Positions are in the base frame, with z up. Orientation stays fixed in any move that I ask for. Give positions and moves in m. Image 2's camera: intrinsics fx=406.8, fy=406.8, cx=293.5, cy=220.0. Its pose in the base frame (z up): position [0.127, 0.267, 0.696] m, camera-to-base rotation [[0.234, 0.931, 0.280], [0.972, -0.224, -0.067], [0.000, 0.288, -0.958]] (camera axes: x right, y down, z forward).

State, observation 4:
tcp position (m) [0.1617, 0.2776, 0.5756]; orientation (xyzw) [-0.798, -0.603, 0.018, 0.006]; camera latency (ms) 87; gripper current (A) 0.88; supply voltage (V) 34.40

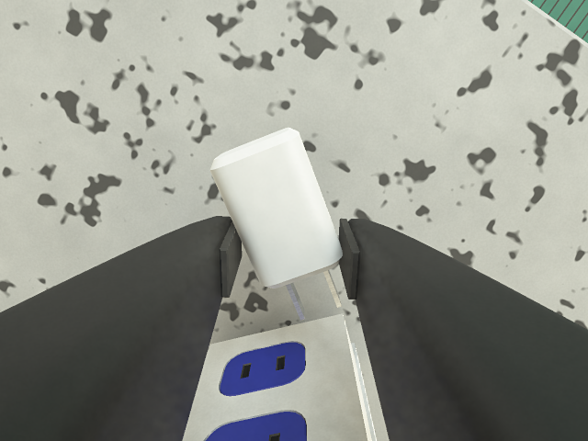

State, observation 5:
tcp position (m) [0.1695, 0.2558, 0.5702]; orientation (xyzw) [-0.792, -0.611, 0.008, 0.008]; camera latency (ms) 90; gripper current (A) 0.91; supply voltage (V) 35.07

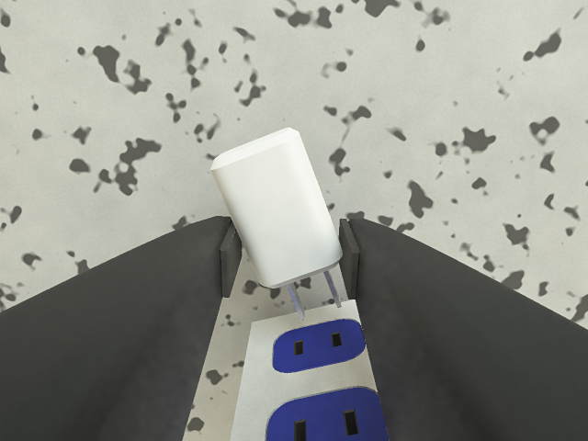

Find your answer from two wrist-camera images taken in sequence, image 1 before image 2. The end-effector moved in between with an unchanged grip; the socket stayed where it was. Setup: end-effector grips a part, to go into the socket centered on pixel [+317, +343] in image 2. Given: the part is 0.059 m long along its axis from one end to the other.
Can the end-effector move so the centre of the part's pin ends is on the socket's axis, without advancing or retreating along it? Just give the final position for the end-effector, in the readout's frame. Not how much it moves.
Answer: [0.1695, 0.2521, 0.5744]

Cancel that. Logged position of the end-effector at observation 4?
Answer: [0.1617, 0.2776, 0.5756]
